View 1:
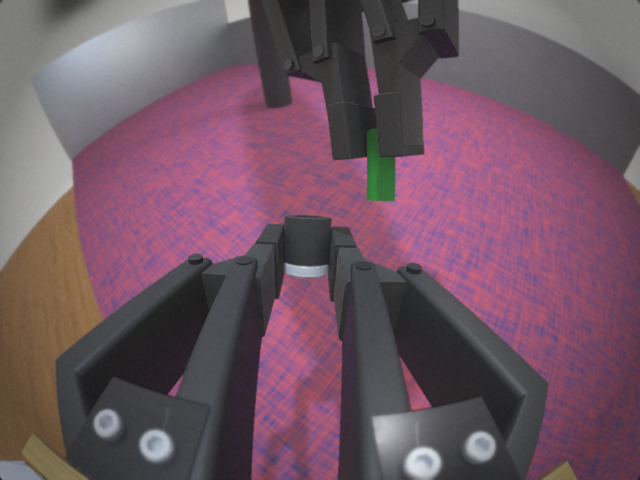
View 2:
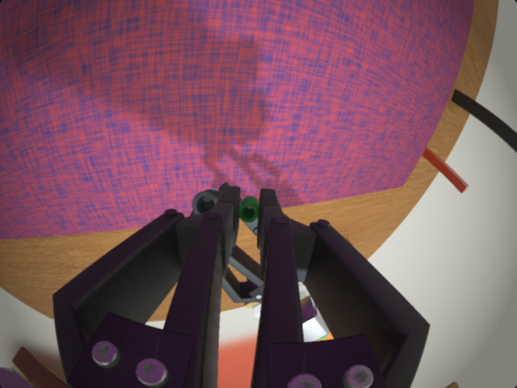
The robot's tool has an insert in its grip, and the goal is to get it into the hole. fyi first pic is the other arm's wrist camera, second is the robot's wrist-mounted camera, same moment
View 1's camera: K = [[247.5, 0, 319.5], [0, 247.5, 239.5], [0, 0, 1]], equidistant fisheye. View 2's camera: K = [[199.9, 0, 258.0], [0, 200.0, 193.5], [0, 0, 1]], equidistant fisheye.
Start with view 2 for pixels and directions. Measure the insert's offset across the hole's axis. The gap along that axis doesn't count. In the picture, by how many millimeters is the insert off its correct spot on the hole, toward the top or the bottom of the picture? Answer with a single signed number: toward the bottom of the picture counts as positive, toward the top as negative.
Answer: -2.4 mm
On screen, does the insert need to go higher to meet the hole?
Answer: No
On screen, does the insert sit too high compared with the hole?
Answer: Yes
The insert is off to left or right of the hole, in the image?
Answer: Right
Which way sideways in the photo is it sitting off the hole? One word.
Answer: right
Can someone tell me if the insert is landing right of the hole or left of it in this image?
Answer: It's landing right of it.
